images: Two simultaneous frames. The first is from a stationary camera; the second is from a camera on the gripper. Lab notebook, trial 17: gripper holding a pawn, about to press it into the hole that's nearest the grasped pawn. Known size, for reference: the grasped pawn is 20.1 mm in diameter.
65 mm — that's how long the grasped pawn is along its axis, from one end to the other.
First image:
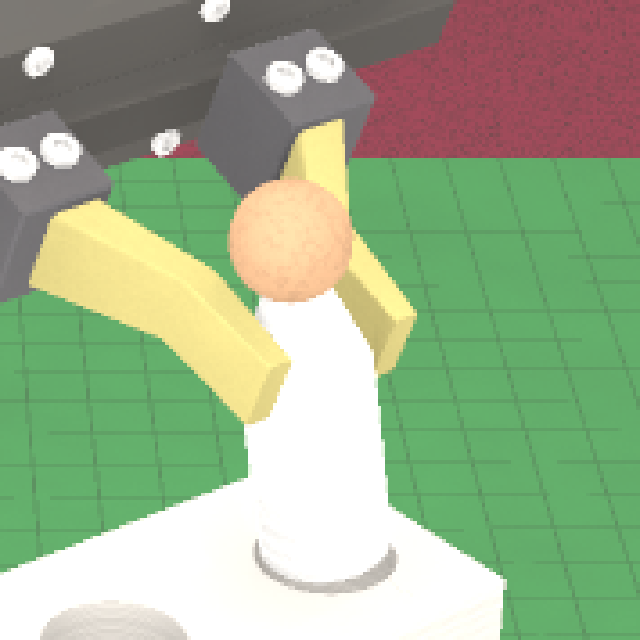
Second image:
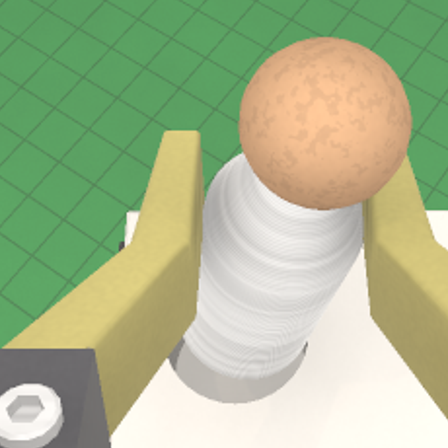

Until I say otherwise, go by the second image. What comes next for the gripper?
Swing the pawn's tail end 11 degrees to the left, pivoting on its bottom. Move the pawn 1.5 mm to the left and 1.3 mm nearer to the camera. Then guide it straight in.

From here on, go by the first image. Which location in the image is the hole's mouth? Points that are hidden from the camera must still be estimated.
[325, 555]

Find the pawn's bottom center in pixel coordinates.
[326, 543]

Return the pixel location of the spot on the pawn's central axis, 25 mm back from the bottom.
[310, 412]

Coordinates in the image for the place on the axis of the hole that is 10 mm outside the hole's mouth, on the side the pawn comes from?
[328, 499]

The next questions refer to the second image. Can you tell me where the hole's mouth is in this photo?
[236, 331]

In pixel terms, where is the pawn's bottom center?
[244, 314]

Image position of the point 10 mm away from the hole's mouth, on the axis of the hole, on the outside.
[233, 307]

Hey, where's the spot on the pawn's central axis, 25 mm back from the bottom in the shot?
[273, 245]

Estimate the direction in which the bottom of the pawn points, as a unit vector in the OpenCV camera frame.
[-0.16, 0.51, 0.84]

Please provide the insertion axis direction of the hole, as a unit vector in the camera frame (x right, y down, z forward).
[0.03, 0.53, 0.85]

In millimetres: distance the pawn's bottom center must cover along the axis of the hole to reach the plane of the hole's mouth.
3.3 mm

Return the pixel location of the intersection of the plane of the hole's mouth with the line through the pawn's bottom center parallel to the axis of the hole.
[245, 322]

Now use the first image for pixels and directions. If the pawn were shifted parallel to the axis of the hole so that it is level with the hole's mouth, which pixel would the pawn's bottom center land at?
[324, 562]

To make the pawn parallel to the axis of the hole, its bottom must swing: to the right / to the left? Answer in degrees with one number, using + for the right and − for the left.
-8

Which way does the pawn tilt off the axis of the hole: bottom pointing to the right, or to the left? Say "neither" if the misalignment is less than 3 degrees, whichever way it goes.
Right
